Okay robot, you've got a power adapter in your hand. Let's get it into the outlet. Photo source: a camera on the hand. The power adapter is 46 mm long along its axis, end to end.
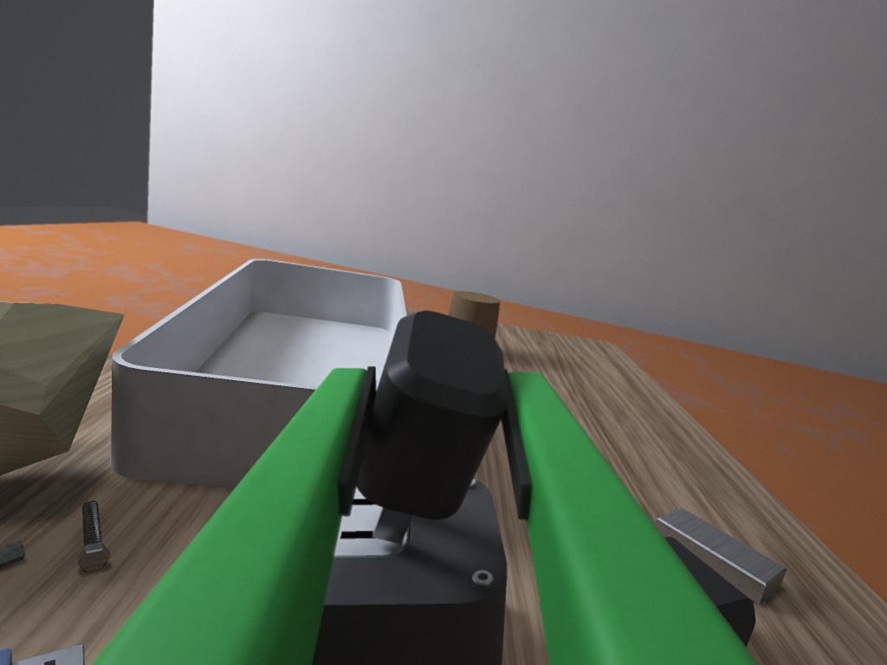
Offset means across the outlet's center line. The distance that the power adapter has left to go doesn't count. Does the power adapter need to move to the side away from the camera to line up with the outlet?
Yes
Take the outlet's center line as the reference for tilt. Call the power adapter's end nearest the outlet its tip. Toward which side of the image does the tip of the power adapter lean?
Left
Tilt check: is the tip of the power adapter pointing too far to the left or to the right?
left
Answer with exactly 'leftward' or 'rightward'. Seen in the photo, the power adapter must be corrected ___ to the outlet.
leftward
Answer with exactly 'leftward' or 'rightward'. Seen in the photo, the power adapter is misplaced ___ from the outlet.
rightward
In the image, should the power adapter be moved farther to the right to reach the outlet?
No
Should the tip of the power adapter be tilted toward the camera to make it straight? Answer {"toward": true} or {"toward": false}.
{"toward": true}
